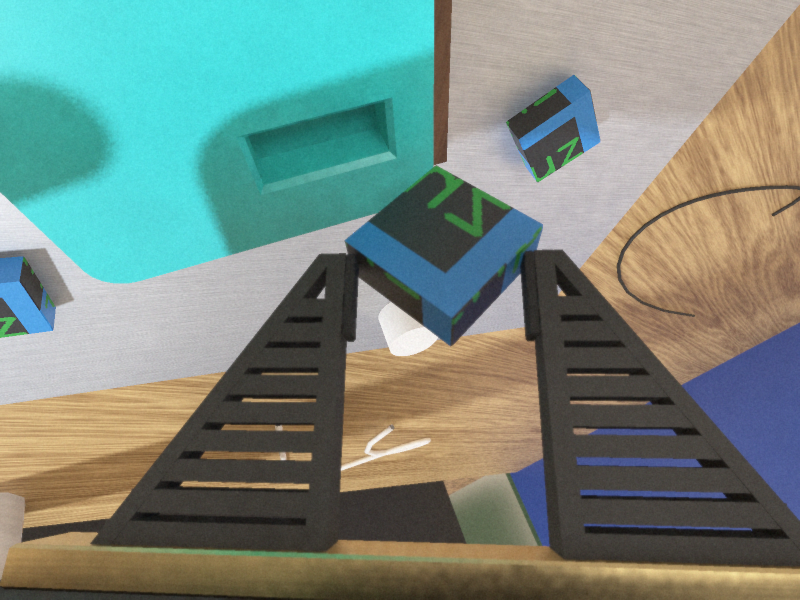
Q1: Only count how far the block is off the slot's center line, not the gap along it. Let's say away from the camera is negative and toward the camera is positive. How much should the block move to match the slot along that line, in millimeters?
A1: +10 mm
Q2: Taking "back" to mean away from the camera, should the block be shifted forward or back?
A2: forward
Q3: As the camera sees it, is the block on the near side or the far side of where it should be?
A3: the far side
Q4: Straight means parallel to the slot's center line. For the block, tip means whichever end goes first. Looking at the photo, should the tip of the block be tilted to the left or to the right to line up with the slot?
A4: To the right.
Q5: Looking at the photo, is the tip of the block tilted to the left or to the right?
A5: To the left.
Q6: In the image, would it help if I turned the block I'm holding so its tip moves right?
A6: Yes
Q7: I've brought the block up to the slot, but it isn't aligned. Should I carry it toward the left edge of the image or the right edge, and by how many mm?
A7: The left edge, 8 mm
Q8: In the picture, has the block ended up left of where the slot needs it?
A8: No
